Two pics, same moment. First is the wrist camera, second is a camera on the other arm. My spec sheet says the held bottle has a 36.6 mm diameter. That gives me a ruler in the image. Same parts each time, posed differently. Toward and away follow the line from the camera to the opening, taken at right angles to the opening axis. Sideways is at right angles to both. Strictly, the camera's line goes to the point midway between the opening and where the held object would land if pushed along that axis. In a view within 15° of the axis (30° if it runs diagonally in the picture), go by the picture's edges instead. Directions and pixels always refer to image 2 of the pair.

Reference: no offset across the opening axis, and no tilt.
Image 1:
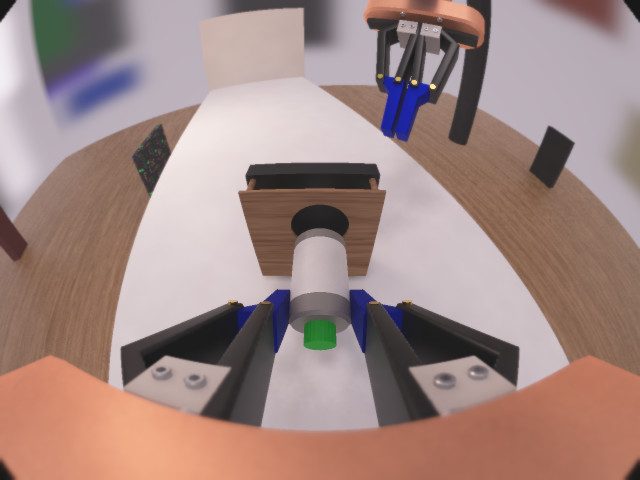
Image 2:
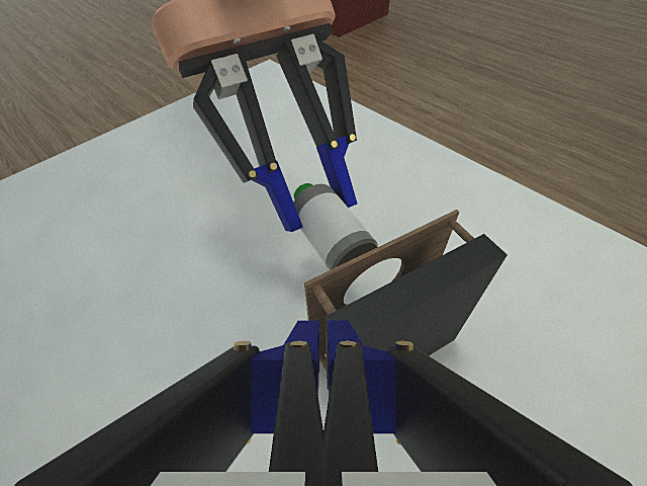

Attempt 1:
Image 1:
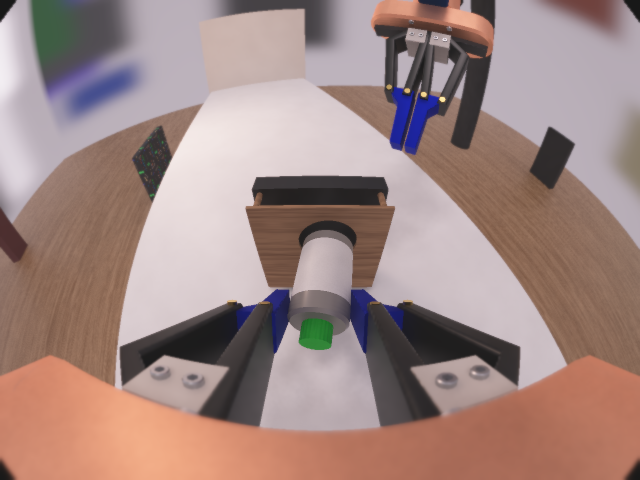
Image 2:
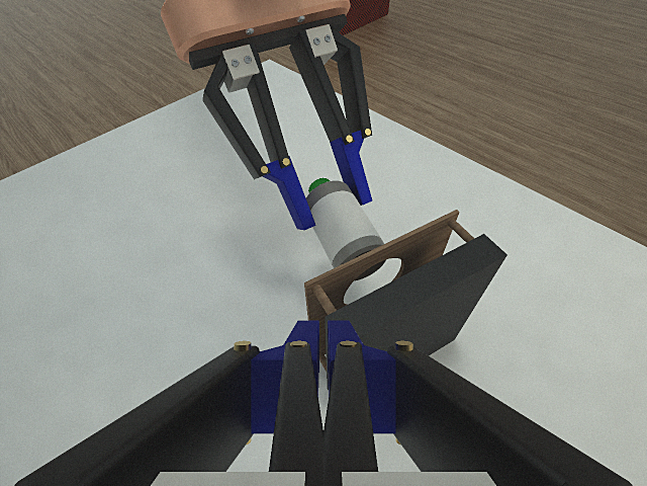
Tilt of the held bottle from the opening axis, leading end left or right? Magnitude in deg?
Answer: left, 7 deg

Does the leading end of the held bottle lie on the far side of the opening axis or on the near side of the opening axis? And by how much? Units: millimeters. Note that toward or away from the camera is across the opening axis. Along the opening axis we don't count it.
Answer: near side, 4.7 mm
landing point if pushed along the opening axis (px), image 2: (372, 276)

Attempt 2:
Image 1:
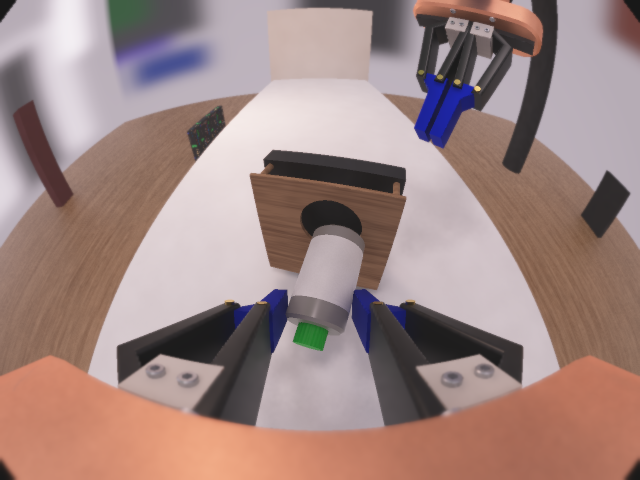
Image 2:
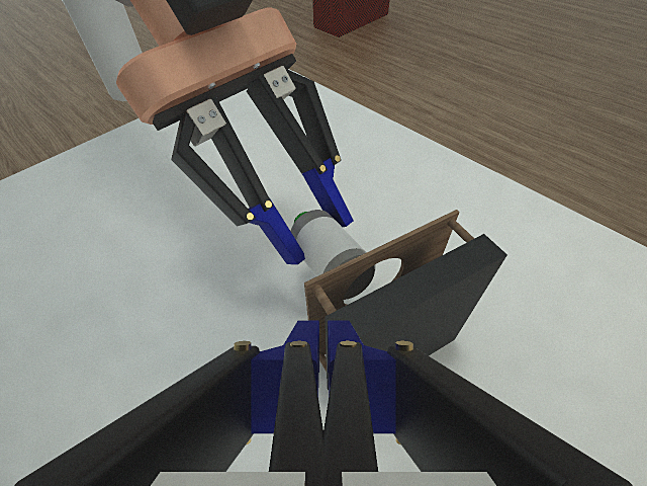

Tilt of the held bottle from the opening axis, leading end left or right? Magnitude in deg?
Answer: right, 3 deg

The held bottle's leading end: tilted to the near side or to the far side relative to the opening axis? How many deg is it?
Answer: near side, 11 deg
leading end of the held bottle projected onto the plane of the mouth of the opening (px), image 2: (360, 289)

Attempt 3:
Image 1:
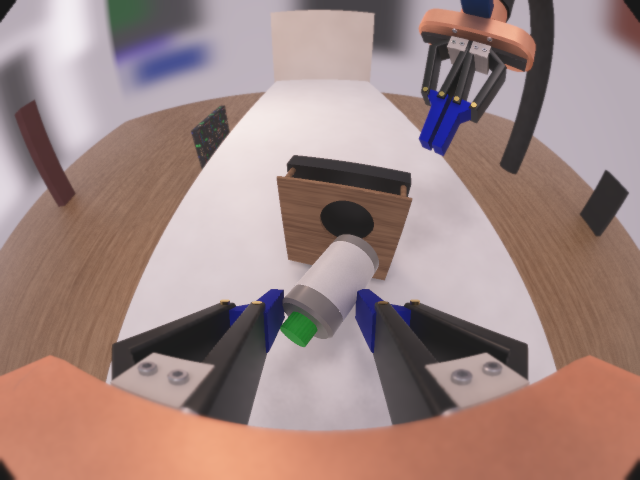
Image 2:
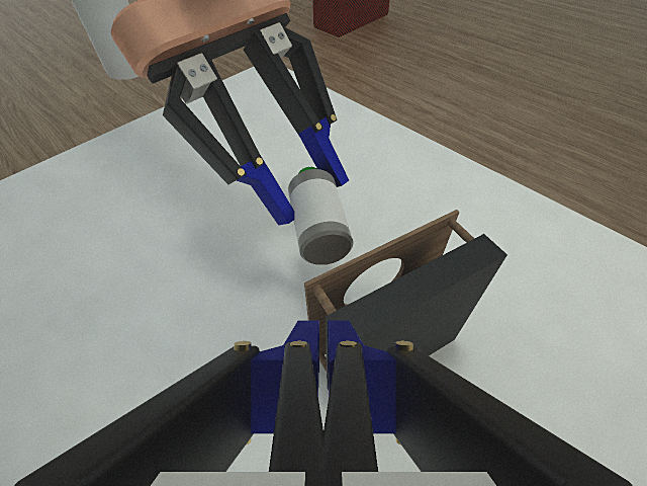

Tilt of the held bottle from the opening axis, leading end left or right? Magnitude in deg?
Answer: left, 17 deg

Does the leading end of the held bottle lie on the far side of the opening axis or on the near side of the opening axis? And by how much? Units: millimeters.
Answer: near side, 8.1 mm
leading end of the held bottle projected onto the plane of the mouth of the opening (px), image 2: (353, 287)
